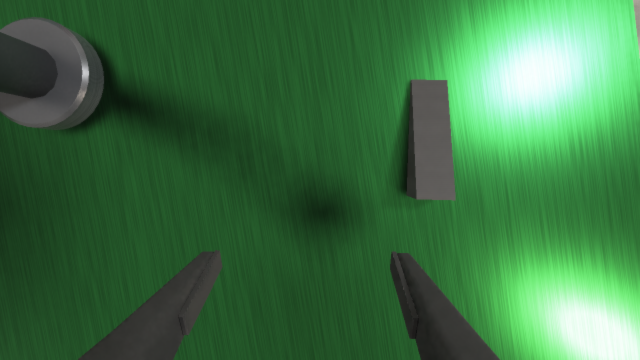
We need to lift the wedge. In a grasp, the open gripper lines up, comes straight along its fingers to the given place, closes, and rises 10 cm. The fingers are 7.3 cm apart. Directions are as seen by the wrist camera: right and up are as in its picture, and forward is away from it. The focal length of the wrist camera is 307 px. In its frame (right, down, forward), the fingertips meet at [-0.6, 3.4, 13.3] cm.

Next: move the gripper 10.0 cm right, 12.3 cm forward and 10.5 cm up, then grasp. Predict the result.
It's held firmly, and lifts cleanly.
